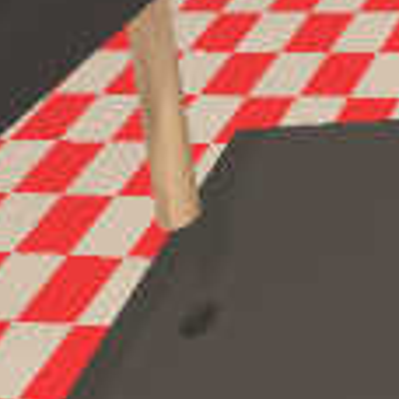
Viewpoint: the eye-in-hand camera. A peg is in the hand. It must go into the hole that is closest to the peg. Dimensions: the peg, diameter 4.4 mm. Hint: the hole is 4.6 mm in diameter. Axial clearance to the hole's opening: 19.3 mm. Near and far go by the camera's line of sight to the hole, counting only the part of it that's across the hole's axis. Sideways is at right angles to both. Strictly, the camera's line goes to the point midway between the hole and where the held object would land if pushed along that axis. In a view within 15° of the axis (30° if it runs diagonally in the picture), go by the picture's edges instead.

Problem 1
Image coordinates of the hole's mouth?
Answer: [198, 319]
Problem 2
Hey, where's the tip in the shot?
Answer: [179, 216]
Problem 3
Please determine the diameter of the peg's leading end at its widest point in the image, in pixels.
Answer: 45 px
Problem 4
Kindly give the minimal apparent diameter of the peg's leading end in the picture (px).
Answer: 21 px
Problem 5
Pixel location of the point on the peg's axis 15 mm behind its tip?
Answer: [162, 107]
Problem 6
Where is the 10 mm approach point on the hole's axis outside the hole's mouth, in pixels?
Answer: [168, 271]
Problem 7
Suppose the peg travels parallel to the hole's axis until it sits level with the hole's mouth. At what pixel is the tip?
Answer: [237, 313]
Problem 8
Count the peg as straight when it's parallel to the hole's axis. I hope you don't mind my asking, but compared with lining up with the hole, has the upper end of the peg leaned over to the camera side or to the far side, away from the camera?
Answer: Far side
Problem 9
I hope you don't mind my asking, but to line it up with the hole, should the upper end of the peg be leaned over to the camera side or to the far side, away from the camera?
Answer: Camera side
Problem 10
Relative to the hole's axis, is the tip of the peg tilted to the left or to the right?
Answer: Left
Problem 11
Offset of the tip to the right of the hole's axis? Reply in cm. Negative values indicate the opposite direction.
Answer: 0.36
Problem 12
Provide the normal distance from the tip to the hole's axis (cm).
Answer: 0.50 cm
